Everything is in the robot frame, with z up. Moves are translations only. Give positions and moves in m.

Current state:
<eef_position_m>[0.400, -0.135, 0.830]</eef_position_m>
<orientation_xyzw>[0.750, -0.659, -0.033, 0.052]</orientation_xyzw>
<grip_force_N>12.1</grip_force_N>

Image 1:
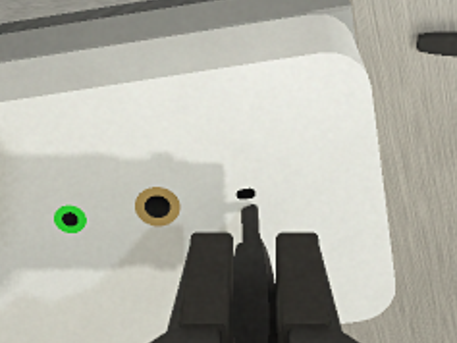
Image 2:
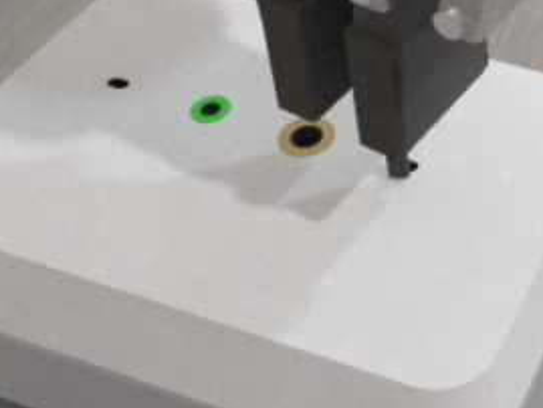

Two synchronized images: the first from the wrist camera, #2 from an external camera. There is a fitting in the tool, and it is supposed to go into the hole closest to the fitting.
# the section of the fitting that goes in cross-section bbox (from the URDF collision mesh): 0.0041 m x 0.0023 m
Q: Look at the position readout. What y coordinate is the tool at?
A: -0.135 m

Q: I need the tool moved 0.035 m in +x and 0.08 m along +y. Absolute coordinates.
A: [0.435, -0.055, 0.830]
